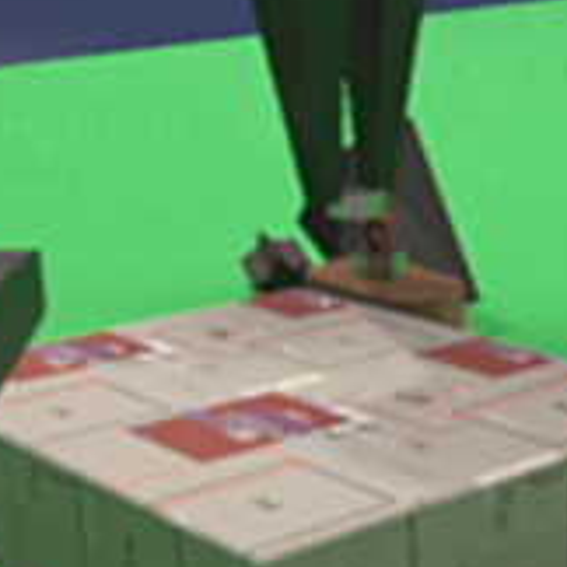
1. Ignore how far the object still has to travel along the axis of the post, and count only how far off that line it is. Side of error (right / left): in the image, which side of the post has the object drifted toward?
Left
